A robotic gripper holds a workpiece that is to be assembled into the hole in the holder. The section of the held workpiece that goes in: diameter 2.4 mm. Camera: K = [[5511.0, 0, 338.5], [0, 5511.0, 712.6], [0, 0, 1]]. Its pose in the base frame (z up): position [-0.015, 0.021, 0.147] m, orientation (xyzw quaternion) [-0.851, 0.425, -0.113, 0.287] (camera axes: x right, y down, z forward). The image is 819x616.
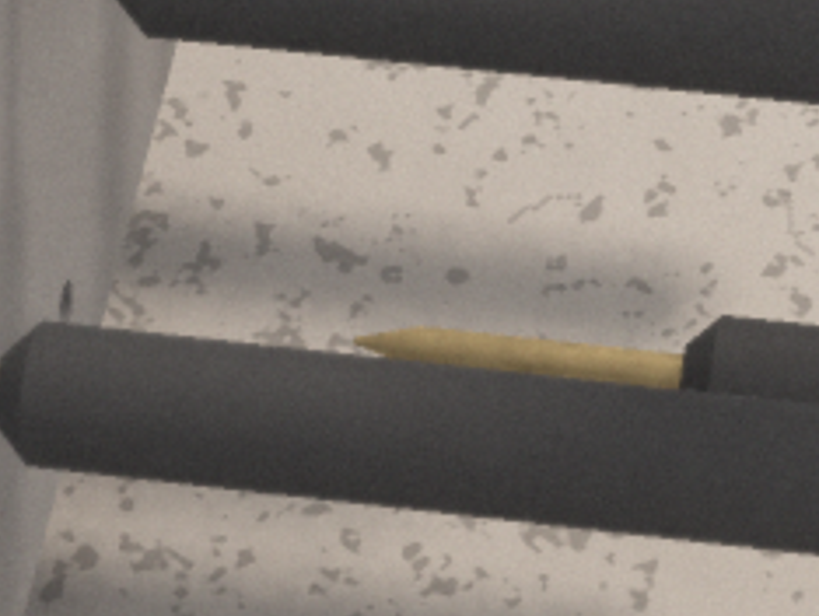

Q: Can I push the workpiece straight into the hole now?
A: Yes. It's lined up and straight, so guide it straight in.

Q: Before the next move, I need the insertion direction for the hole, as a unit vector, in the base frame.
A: [-0.46, 0.89, 0.00]

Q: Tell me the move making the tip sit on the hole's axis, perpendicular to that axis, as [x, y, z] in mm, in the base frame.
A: [0.1, 0.0, -0.1]

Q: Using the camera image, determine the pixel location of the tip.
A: (353, 340)

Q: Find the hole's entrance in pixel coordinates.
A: (65, 309)

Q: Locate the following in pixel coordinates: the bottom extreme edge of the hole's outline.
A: (62, 338)

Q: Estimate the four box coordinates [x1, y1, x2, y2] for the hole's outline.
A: [58, 280, 72, 338]

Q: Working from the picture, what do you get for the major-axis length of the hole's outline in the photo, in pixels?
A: 58

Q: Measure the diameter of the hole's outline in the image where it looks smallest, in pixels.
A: 12

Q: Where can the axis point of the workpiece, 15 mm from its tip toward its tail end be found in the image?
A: (624, 369)

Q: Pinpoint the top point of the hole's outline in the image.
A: (68, 280)

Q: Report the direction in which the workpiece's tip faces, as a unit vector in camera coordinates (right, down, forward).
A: [-0.98, -0.12, 0.15]

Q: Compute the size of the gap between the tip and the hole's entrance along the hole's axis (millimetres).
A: 16.2

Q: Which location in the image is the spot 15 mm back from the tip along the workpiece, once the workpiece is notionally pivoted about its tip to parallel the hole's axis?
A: (624, 370)

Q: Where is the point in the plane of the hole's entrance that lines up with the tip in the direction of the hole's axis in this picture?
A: (65, 309)
